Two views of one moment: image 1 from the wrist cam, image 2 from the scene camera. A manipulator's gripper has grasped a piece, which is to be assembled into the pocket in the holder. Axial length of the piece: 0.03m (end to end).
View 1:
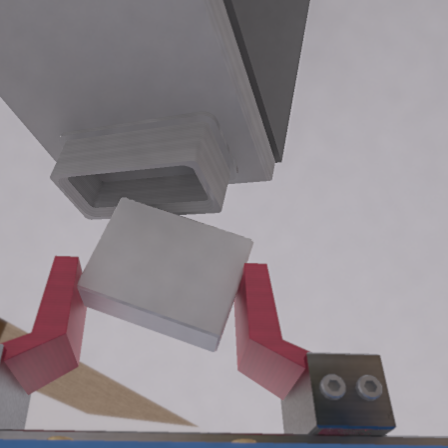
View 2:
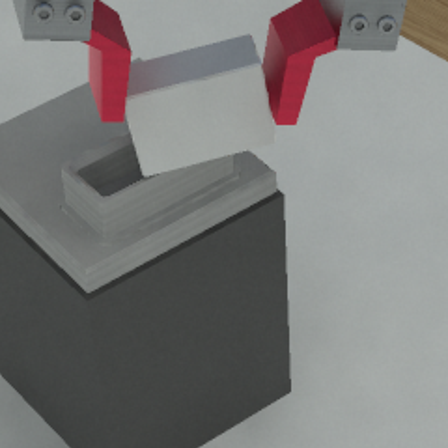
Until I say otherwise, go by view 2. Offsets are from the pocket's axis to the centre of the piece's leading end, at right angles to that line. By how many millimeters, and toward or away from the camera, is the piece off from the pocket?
4.2 mm toward the camera.
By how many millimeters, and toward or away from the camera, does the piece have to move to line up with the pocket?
4.2 mm away from the camera.
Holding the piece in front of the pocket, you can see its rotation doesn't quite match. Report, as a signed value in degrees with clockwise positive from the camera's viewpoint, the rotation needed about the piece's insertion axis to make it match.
-24.8 degrees
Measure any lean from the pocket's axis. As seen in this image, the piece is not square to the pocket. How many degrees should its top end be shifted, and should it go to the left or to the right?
6.8 degrees, to the right
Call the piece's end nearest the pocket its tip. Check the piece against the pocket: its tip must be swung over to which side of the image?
Left
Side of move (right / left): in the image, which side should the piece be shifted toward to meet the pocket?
Left
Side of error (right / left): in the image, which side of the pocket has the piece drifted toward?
Right
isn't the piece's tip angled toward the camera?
no
